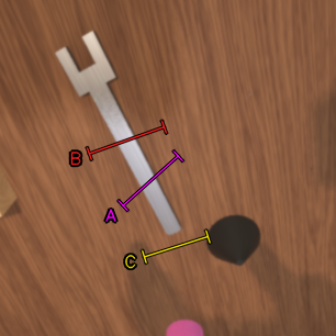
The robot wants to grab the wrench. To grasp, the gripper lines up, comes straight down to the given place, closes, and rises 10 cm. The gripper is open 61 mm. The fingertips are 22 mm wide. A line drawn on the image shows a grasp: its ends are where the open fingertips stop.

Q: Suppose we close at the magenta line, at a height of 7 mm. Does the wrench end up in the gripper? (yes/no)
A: no
